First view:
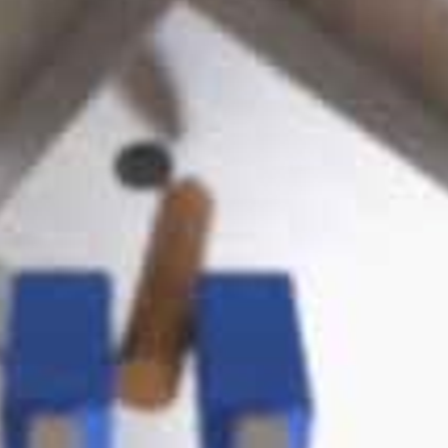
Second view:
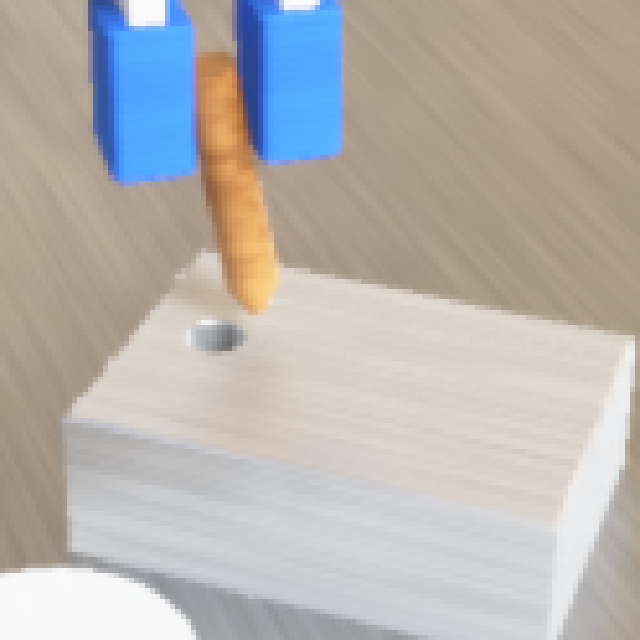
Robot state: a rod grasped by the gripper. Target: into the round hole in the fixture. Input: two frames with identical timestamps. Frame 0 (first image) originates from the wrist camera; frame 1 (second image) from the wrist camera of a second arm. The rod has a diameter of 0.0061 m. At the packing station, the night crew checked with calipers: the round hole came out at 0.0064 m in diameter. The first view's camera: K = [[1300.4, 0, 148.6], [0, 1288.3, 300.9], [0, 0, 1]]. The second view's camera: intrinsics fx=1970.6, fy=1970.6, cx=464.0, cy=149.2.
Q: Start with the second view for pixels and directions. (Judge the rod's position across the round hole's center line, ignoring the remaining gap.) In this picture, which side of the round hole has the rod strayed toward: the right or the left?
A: It has strayed toward the right.

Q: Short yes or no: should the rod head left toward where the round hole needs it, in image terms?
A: Yes

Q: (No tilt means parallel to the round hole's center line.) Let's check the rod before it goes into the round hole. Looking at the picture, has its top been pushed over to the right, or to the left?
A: Left

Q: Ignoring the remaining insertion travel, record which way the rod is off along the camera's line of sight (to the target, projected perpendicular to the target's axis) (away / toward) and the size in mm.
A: Away, 1 mm

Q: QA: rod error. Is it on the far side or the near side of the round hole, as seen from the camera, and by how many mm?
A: Far side, 1 mm
